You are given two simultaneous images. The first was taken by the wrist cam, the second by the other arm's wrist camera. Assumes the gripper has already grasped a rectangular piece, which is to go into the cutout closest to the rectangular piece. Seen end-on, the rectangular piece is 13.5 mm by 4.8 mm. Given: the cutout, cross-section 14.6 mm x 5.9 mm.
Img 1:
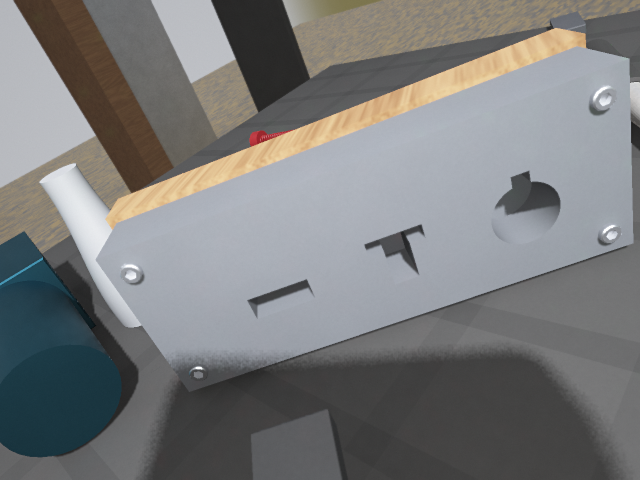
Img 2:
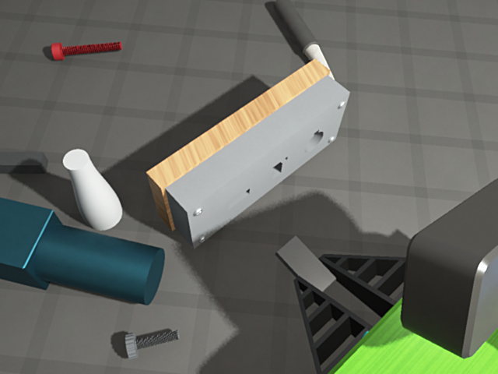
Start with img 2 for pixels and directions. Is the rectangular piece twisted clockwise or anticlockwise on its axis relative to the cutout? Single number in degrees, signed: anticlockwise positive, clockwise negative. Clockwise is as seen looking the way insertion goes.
-0.5
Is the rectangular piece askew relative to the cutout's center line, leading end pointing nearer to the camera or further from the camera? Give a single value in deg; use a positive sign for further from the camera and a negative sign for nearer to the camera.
-7.4
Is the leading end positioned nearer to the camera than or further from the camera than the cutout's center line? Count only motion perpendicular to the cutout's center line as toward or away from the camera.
further
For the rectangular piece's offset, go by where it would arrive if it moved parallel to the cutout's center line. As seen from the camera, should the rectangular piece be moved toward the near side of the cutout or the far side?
near
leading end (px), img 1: (293, 426)
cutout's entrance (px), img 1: (281, 299)
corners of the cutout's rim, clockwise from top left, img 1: (247, 300), (306, 279), (315, 298), (257, 319)
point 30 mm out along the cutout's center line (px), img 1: (287, 402)
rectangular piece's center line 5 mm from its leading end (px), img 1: (297, 454)
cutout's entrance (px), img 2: (239, 199)
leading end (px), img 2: (284, 244)
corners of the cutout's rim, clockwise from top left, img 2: (228, 204), (249, 188), (249, 193), (228, 209)
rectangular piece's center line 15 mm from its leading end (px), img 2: (305, 266)
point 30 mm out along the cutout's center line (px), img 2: (278, 238)
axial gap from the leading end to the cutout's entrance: 34.4 mm
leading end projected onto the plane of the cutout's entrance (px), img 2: (239, 199)
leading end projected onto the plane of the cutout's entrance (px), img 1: (285, 302)
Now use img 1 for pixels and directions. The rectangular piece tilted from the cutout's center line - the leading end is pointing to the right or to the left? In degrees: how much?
3.2° left
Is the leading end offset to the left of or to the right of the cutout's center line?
right
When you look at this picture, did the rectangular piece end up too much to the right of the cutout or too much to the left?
right
